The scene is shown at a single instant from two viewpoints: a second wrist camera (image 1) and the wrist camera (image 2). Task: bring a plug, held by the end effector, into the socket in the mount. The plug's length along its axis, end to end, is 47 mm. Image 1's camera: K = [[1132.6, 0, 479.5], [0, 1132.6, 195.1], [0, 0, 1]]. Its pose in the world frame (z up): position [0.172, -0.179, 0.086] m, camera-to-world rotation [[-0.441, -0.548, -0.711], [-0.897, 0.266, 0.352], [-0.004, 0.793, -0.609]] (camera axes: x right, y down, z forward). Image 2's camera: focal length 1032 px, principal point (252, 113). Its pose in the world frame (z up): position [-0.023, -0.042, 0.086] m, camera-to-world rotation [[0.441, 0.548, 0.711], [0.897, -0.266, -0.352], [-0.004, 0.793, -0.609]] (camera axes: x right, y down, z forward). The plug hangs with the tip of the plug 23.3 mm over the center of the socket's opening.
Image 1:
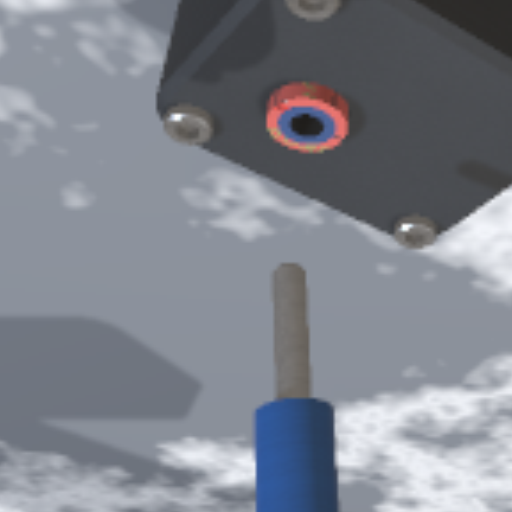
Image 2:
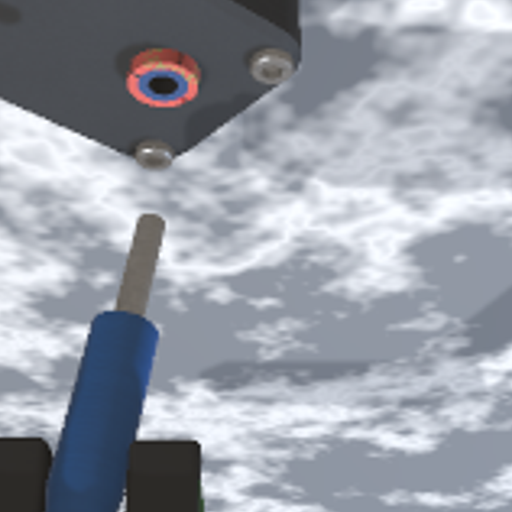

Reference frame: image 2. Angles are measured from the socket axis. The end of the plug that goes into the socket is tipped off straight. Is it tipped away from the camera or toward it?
away
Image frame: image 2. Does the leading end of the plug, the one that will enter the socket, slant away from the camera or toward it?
away
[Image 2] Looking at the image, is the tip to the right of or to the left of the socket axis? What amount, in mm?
left, 0.1 mm
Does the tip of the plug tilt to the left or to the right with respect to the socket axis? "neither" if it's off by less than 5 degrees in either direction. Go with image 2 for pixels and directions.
right
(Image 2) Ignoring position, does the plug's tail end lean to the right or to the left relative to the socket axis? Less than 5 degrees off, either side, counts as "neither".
left
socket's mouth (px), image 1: (307, 125)
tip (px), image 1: (288, 268)
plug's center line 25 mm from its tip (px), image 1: (296, 473)
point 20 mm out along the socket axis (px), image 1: (291, 249)
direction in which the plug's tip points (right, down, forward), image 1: [-0.12, -0.86, 0.50]
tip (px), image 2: (152, 219)
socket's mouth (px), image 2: (163, 85)
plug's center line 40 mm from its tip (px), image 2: (83, 498)
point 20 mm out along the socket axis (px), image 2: (154, 196)
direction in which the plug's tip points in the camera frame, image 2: [0.13, -0.71, 0.70]
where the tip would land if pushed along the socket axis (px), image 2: (162, 88)
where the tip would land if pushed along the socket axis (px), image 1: (307, 121)
